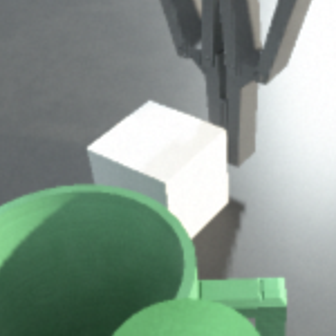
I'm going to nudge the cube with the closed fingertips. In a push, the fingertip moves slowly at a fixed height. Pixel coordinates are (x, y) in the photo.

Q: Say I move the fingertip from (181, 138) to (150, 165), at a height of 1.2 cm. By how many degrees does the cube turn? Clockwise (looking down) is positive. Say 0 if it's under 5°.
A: -16
